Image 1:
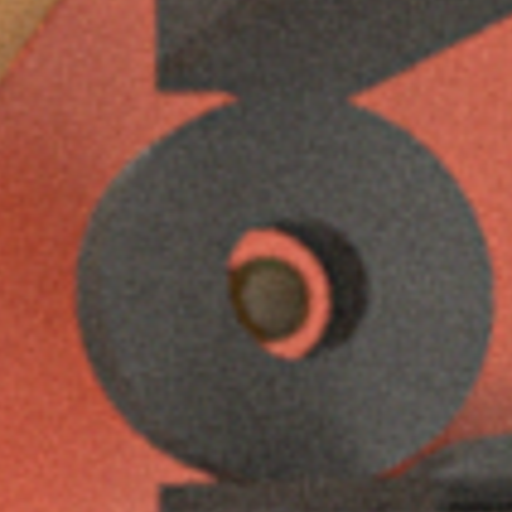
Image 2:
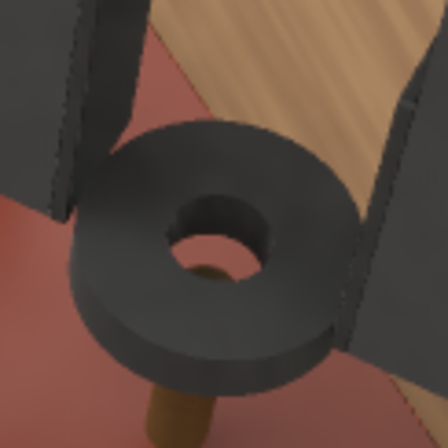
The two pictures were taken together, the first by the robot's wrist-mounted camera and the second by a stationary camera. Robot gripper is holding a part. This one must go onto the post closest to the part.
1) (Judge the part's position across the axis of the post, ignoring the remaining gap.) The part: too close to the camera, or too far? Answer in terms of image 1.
Too close

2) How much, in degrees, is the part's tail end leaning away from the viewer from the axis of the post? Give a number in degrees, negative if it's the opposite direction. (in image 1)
0
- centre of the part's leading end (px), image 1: (260, 297)
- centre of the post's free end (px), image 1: (274, 297)
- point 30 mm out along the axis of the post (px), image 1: (468, 241)
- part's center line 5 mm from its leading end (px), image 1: (285, 290)
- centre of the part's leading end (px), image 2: (211, 277)
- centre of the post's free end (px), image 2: (207, 286)
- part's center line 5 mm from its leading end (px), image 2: (217, 250)
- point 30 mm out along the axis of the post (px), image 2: (243, 119)
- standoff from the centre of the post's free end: 0 mm
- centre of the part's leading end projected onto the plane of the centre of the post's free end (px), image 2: (211, 278)
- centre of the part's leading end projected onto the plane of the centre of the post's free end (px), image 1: (259, 298)
